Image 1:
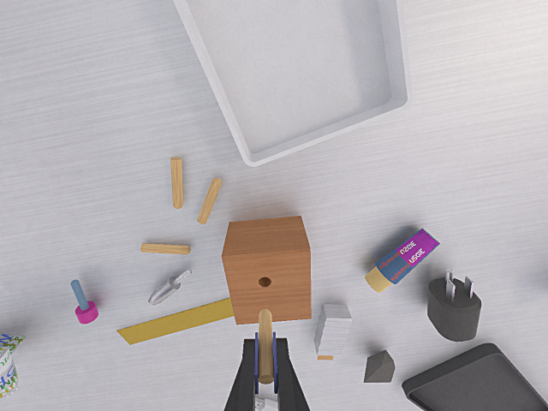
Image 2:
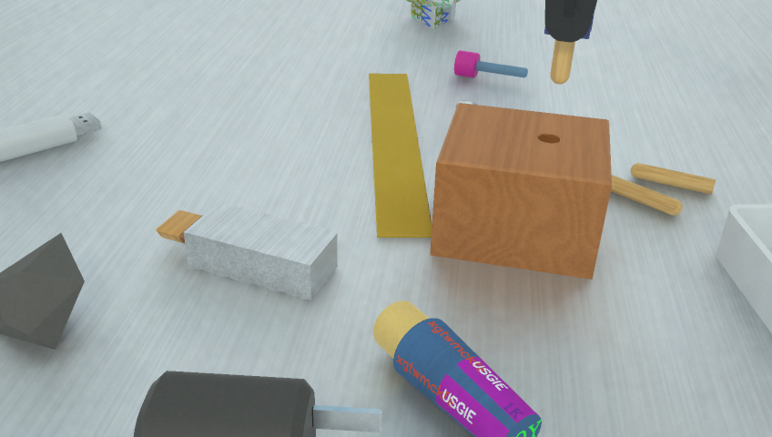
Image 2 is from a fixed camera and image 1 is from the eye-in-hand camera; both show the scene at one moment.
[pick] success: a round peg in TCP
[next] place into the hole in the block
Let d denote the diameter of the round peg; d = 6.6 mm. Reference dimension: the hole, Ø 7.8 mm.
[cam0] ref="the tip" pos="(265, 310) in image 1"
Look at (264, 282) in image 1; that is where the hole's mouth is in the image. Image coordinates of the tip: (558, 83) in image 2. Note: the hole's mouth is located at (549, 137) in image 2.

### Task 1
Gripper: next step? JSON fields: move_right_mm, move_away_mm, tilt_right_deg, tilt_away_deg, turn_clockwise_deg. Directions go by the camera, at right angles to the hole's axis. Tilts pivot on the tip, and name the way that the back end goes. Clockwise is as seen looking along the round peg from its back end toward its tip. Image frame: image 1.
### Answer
{"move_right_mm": 0.0, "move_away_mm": 0.4, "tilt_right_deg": 0, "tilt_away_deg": 0, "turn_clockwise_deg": 0}
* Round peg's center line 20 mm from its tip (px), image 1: (265, 346)
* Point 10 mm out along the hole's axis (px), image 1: (265, 295)
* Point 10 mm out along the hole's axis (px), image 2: (553, 112)
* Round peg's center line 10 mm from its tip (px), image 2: (563, 55)
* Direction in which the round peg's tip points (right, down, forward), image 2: [-0.03, 0.85, 0.53]
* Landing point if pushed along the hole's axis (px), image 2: (550, 137)
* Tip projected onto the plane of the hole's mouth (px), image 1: (264, 282)
